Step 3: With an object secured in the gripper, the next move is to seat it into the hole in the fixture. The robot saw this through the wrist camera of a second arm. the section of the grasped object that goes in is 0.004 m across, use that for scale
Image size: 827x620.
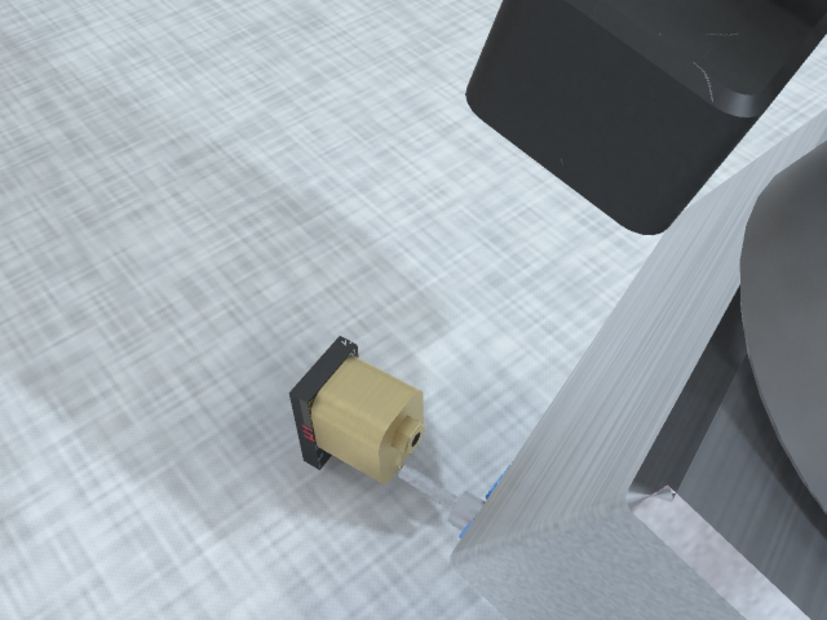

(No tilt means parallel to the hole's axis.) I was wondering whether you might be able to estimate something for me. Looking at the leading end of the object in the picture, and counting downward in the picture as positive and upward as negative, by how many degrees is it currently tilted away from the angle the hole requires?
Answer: -3°
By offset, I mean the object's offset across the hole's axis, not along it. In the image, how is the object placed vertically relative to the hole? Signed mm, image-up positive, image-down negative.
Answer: -8.9 mm
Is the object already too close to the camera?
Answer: Yes
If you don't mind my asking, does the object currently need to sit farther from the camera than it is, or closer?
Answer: farther
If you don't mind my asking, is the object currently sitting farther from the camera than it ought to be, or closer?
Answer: closer
